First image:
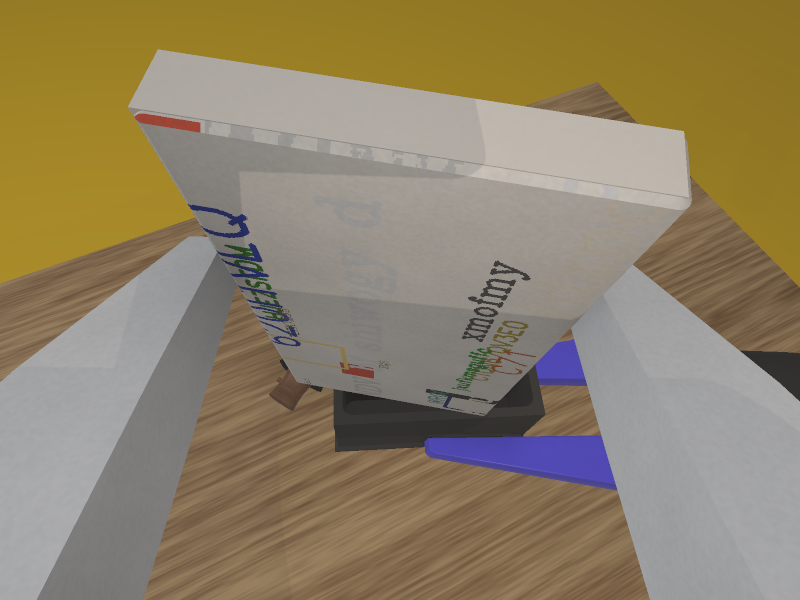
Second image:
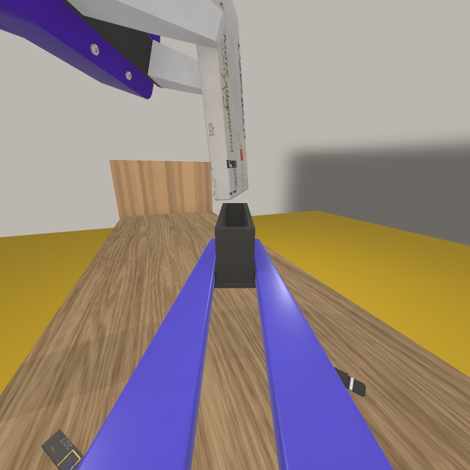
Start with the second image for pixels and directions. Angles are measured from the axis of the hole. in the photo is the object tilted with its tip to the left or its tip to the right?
right
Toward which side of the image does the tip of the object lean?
Right
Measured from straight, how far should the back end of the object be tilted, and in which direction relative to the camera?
2°, toward the camera
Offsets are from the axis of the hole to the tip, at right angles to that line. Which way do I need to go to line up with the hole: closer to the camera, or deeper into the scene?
Closer to the camera.
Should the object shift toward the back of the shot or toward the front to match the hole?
Toward the front
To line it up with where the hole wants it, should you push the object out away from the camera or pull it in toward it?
Pull in
